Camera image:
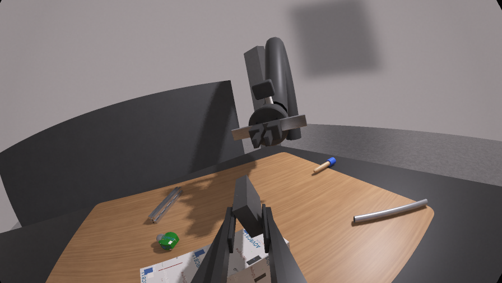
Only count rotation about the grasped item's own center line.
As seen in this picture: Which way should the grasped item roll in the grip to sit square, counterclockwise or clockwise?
Clockwise
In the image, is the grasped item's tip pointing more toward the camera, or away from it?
Away
